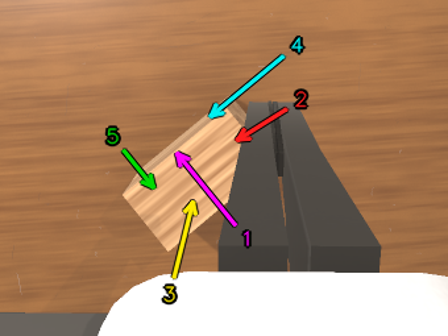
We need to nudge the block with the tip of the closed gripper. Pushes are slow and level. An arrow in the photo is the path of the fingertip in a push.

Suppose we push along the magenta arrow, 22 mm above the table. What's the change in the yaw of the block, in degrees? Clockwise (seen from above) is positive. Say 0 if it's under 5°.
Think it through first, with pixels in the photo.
The push goes from (234, 224) to (177, 154).
In the photo, it goes mostly up.
The center of mass is at (201, 167).
The push's line passes left of the center of mass.
Pushing up, left of the center of mass, turns it clockwise.
Answer: 46
